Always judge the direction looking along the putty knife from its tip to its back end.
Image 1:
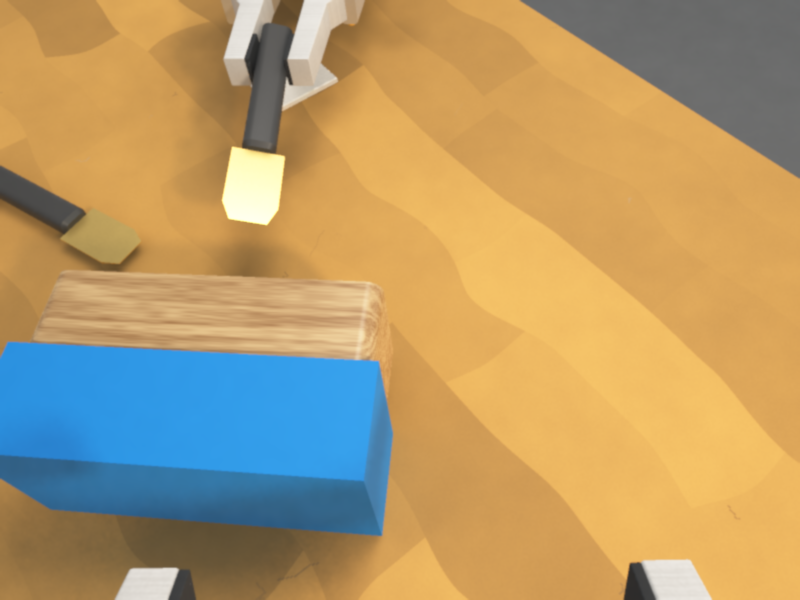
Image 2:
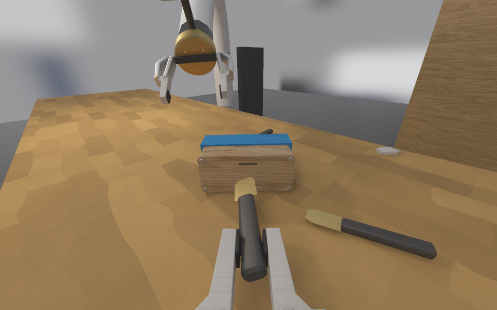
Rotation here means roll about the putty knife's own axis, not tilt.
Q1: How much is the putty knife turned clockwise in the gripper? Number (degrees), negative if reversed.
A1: 19

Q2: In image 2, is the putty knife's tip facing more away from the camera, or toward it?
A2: Away

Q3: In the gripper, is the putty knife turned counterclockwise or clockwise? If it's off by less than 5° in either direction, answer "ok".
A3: Clockwise
